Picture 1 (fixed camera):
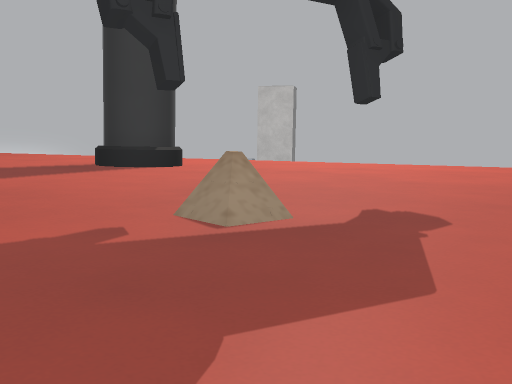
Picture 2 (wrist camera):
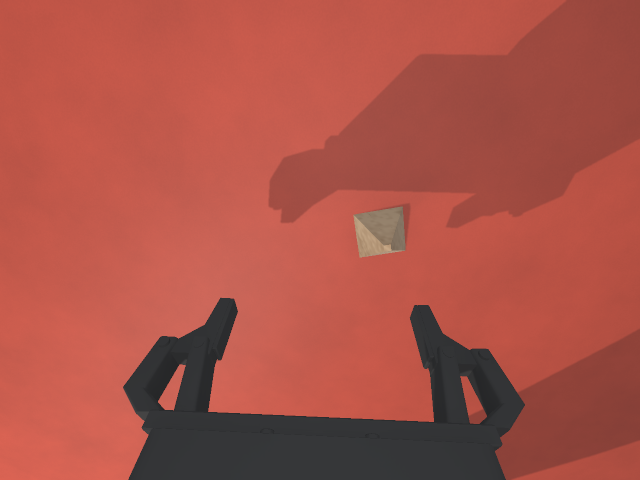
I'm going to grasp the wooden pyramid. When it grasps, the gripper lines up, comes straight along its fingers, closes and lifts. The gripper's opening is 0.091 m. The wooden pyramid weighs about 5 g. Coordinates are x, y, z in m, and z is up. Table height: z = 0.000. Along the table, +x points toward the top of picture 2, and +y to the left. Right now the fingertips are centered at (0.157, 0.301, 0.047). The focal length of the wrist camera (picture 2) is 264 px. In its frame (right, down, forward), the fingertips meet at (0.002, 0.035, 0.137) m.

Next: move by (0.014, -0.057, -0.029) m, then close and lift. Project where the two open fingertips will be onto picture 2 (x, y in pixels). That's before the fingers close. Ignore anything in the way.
(344, 256) and (498, 261)

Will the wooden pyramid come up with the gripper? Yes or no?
No

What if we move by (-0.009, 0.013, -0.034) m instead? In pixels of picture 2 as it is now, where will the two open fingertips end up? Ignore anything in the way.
(235, 284) and (374, 289)

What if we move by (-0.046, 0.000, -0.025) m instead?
(256, 337) and (391, 343)

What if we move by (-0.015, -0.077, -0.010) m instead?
(379, 318) and (540, 324)

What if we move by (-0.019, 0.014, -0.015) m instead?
(225, 314) and (376, 320)
